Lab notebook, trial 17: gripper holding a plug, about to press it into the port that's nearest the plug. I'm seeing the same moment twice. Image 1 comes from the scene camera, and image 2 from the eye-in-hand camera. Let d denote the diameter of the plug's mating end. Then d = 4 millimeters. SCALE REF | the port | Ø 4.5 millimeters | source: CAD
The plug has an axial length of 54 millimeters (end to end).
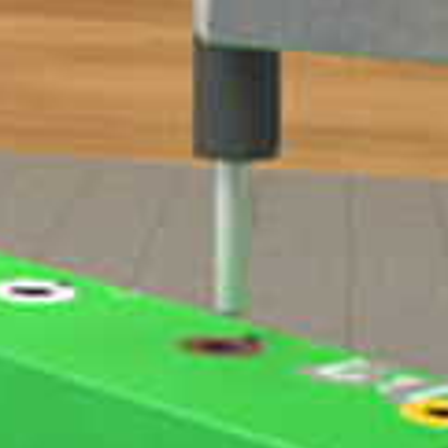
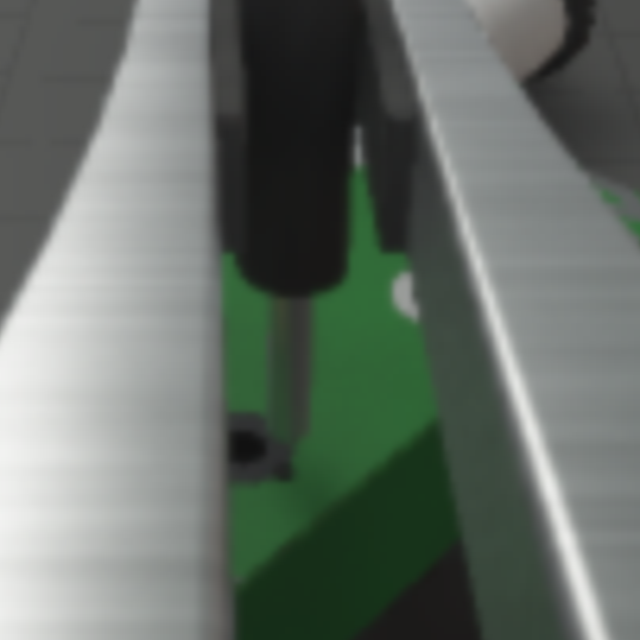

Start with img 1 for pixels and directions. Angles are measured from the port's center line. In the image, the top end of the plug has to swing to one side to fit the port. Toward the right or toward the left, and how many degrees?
Toward the right, 2.7°

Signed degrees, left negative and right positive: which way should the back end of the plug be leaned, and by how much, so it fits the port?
+2.7°

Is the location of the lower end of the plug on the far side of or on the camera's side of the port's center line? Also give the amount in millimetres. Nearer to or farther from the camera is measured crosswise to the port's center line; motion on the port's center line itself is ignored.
far side, 4.1 mm

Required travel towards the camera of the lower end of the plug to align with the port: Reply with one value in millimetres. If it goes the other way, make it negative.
4.1

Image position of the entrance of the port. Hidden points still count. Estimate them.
(220, 347)

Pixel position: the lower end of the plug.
(233, 313)

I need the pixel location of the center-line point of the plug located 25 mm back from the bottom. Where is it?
(236, 92)

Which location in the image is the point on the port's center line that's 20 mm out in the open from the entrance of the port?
(231, 169)

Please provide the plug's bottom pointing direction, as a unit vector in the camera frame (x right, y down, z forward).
[0.01, 0.98, 0.22]

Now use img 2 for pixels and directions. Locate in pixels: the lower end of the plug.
(288, 433)

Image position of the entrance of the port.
(242, 447)

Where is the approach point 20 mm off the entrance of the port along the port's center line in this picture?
(244, 270)

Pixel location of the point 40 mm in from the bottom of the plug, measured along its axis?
(297, 32)

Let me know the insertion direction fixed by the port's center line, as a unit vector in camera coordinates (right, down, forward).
[0.02, 0.88, 0.47]

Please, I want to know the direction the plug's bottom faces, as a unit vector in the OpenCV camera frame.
[0.02, 0.90, 0.43]

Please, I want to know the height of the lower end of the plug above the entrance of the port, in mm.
2.9 mm

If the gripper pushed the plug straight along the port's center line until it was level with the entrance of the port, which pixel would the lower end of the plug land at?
(287, 457)

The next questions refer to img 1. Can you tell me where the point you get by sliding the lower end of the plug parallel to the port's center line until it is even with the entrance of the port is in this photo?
(232, 338)

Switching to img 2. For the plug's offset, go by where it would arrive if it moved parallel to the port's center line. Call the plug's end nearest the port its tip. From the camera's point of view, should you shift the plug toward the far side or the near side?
The far side

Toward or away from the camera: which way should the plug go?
Away from the camera
